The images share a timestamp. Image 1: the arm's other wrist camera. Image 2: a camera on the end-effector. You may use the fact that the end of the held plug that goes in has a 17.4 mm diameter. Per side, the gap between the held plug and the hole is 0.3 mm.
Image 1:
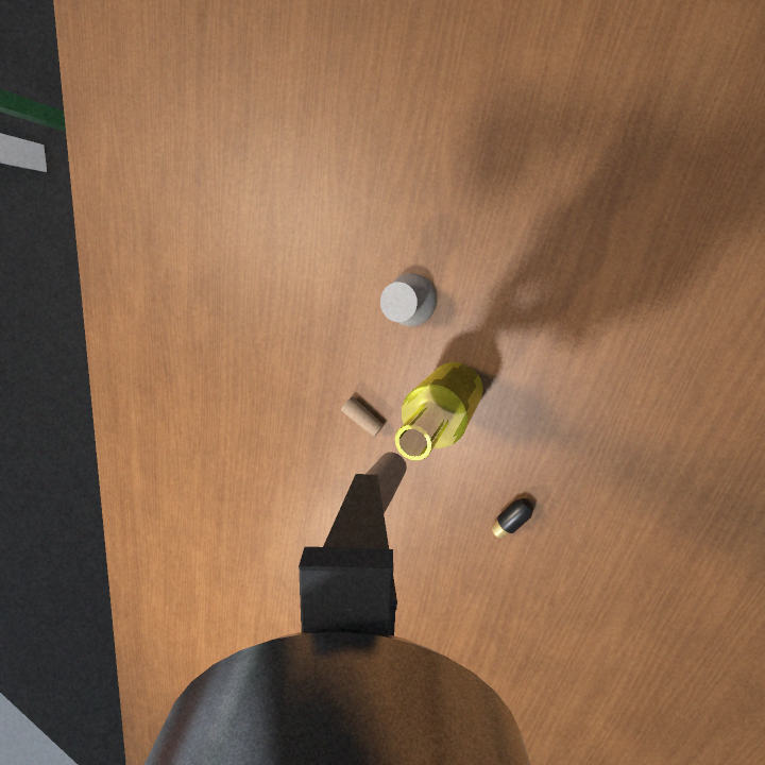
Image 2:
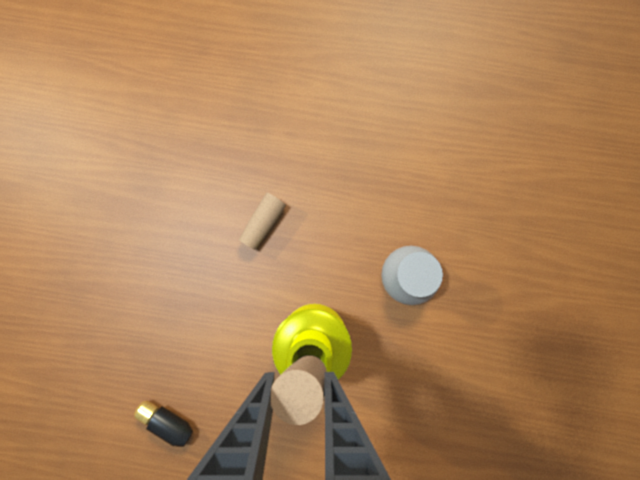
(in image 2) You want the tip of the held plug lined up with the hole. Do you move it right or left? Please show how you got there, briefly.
Tip at (309, 373), hole at (309, 362)
Gap along the axis ≈ 32.0 mm
Pushed straight in, it lands at (311, 361)
Its miss has a component of 2.3 px right
Scale that way ≈ 1.98 px/mm
Offset = 2.3 / 1.98 = 1.2 mm
Answer: Left
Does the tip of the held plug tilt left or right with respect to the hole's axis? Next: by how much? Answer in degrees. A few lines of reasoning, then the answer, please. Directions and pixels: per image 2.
Tip at (309, 373)
30 mm back along its center line: (301, 389)
If it were straight, that would be at (307, 388)
The difference has a component of 6.1 px left
At about 2.7 px/mm, that's 6.1 / 2.7 = 2.3 mm
Its tail end leans asin(2.3 / 30) = 4° that way, so its tip points right
Answer: Right, 4°
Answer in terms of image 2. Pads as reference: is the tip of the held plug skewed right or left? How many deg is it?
Right, 4°
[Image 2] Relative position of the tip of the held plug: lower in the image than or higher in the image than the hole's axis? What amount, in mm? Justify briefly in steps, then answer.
Tip at (309, 373), hole at (309, 362)
Gap along the axis ≈ 32.0 mm
Pushed straight in, it lands at (311, 361)
Its miss has a component of 1.2 px up in the image
Scale that way ≈ 2.02 px/mm
Offset = 1.2 / 2.02 = 0.6 mm
Answer: Higher, 0.6 mm
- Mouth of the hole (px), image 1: (412, 442)
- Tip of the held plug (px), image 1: (393, 464)
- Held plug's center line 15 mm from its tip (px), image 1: (382, 480)
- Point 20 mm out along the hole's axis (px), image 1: (401, 457)
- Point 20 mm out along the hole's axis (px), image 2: (308, 369)
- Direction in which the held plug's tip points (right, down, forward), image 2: [0.08, 0.10, 0.99]
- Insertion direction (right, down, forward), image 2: [0.01, 0.10, 1.00]
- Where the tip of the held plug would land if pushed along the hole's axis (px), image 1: (412, 440)
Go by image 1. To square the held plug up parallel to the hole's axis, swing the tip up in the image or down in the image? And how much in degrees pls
Down, 4°
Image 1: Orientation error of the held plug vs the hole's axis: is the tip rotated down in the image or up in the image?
Up
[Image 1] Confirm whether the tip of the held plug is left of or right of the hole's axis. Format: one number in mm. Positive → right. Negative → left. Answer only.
-0.6
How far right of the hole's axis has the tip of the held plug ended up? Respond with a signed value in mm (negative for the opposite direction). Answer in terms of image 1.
-0.6
